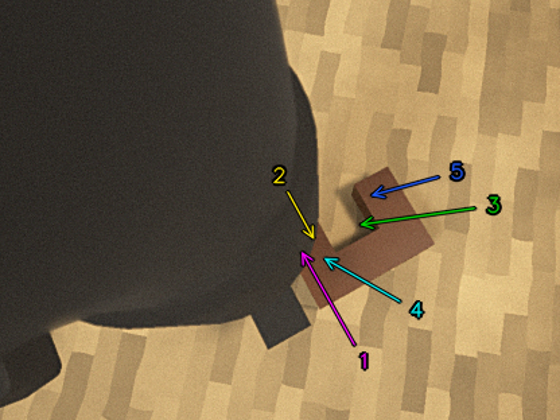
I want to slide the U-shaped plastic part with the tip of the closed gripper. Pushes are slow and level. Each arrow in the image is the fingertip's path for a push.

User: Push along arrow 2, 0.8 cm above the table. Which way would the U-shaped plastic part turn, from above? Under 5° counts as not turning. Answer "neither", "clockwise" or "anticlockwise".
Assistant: anticlockwise
